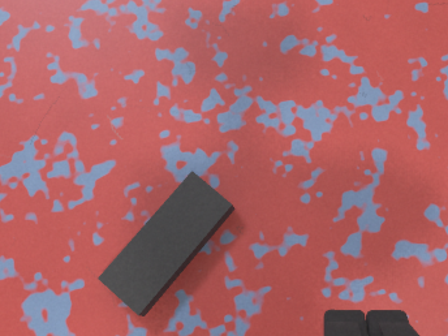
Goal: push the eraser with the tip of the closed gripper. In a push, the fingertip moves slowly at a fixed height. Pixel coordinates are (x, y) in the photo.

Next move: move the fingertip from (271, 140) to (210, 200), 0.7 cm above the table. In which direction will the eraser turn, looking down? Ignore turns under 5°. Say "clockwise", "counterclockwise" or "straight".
straight
